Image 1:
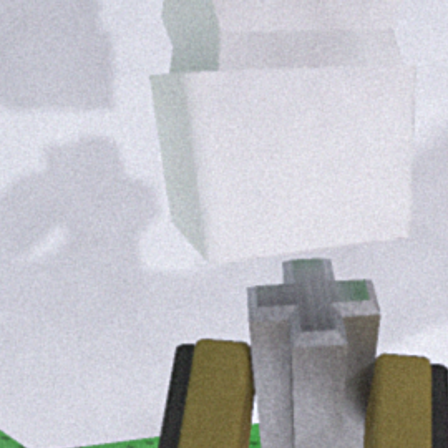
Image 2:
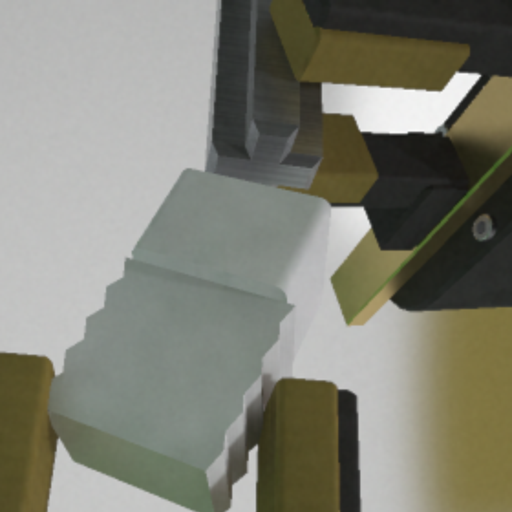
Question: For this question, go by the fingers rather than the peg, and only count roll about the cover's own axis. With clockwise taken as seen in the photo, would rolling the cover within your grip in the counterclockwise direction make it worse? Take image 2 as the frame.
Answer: Yes

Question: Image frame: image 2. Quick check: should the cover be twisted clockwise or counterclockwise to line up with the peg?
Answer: clockwise

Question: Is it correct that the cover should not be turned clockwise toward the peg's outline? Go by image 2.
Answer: No

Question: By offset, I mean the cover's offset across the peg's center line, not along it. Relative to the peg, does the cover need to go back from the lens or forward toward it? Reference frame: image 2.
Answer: Forward toward the lens, 3 mm.

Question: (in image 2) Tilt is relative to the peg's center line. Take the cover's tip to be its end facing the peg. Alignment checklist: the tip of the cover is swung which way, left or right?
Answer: right

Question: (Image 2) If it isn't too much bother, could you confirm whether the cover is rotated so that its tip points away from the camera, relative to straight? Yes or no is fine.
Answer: Yes

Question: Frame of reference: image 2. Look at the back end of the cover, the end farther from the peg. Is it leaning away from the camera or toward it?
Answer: Toward it

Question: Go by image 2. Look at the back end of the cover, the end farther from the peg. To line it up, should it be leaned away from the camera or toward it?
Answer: Away
